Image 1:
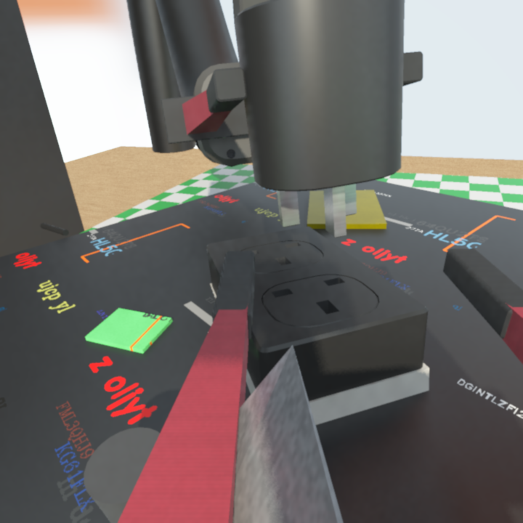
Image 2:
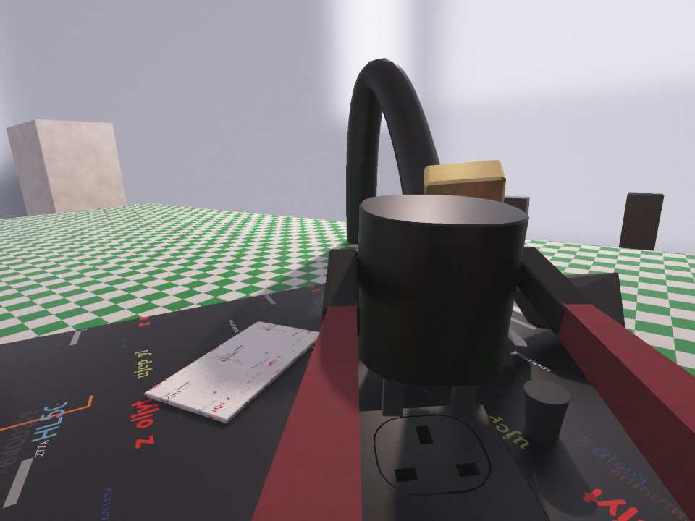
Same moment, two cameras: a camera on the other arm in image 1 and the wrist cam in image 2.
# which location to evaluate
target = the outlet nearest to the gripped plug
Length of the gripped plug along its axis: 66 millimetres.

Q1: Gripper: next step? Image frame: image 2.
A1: Swing the gripped plug's rear end 2° left, pivoting on its tip. Roll it 5° counterclockwise, as seen from its rear end. Shift the gripped plug 4.2 mm right and 2.1 mm away from the camera. Then guide it straight in.
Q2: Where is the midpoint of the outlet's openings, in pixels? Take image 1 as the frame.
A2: (318, 297)
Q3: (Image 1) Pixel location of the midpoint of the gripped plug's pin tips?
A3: (327, 227)
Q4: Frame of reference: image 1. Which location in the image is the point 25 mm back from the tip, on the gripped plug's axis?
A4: (323, 154)
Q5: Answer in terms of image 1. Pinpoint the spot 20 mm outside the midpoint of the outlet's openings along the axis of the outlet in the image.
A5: (317, 247)
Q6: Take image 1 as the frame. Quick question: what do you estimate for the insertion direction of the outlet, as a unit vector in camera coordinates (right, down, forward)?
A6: [0.08, 0.92, 0.39]
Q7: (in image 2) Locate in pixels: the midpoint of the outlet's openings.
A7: (429, 450)
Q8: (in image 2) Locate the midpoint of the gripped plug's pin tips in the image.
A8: (420, 394)
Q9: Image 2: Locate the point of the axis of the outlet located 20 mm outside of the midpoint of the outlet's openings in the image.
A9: (432, 406)
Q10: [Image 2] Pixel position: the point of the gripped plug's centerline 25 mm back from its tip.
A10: (427, 330)
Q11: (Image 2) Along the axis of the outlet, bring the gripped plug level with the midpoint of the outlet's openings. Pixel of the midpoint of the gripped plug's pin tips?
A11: (417, 452)
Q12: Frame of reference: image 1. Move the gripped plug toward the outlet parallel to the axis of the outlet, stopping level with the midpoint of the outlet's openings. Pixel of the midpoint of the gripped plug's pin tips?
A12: (329, 294)
